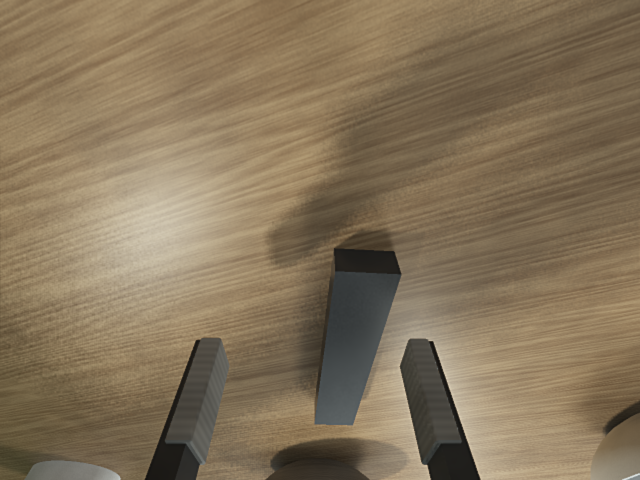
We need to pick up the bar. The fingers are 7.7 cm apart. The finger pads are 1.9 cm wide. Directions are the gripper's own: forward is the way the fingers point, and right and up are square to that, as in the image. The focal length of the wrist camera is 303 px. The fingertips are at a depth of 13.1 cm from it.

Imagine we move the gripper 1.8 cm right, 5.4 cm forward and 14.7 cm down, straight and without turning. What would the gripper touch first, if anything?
The table

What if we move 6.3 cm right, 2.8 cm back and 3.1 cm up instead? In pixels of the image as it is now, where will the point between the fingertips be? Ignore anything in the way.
(523, 380)

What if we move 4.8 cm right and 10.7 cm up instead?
(535, 79)

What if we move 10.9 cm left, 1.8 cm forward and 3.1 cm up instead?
(51, 269)
